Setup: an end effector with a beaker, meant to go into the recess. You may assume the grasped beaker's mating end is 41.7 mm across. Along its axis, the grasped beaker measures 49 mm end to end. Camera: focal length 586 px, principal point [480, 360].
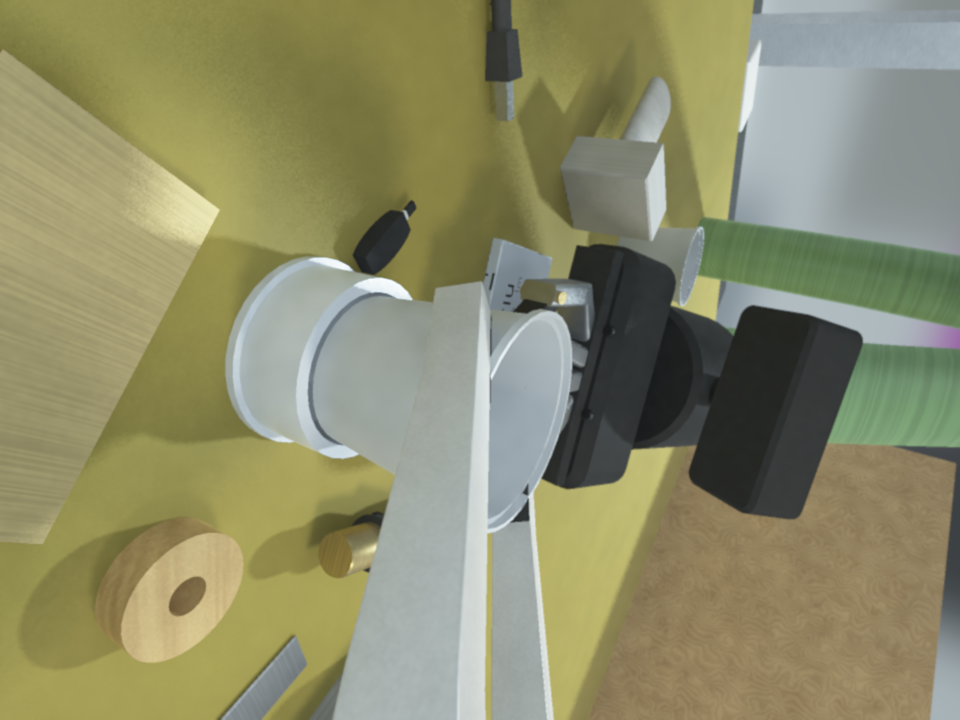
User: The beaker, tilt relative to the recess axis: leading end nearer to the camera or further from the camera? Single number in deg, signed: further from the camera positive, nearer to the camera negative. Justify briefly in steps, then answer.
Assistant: If it were straight, the beaker would be seen about 53° from end-on
It's seen about 53° from end-on
Its tail end leans 53 - 53 = 0°
Answer: 0
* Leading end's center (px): [369, 370]
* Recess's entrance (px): [367, 369]
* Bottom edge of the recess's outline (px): [340, 445]
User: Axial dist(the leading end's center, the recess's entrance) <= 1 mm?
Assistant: Yes
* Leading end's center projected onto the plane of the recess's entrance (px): [367, 369]
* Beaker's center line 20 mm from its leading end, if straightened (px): [428, 390]
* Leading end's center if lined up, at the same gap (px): [369, 370]
